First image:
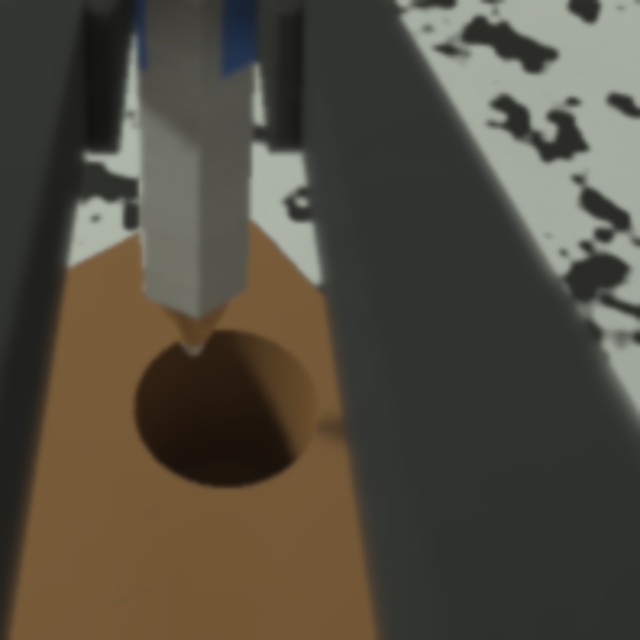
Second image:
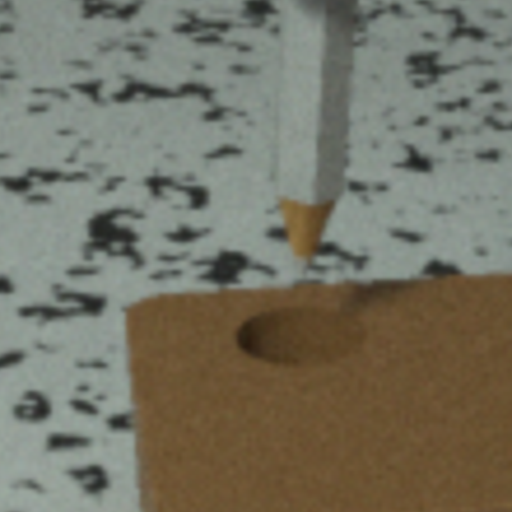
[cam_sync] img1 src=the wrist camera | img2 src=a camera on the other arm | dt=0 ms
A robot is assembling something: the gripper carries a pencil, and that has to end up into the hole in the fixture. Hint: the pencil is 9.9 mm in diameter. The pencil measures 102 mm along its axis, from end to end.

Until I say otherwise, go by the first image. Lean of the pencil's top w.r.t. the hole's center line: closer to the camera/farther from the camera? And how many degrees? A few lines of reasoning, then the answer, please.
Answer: If it were straight, the pencil would be seen about 37° from end-on
It's seen about 32° from end-on
Its top leans 37 - 32 = 5° closer to the camera, so its lower end points farther from the camera
Final answer: Closer, 5°

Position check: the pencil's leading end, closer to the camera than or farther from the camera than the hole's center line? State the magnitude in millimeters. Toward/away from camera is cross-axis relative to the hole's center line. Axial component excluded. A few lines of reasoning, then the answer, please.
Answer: The first image: lower end at (193, 351), hole at (226, 405)
The second image: lower end at (302, 275), hole at (300, 336)
Let g be the gap along the axis, d the offset away from the first image's camera, and s the offset to the right in the first image
s ≈ -3.1 mm
In the first image it looks 4.5 mm out along the axis: 0.58 g + 0.81 d + 0.01 s = 4.5
In the second image it looks 7.9 mm out along the axis: 0.89 g + 0.22 d + 0.41 s = 7.9
Solving: g = 10.8 mm, d = -2.2 mm
Final answer: Closer, 2.2 mm

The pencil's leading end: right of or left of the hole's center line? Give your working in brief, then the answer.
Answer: Lower end at (193, 351), hole at (226, 405)
Gap along the axis ≈ 10.9 mm
Pushed straight in, it lands at (192, 424)
Its miss has a component of 32.7 px left
Scale that way ≈ 10.64 px/mm
Offset = 32.7 / 10.64 = 3.1 mm
Final answer: Left
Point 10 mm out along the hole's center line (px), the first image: (227, 338)
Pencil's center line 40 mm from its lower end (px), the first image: (194, 49)
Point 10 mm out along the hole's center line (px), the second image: (298, 268)
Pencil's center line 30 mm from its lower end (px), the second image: (315, 58)
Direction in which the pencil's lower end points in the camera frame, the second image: [-0.14, 0.79, 0.60]
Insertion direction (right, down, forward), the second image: [-0.06, 0.81, 0.58]
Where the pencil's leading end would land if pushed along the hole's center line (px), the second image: (304, 348)
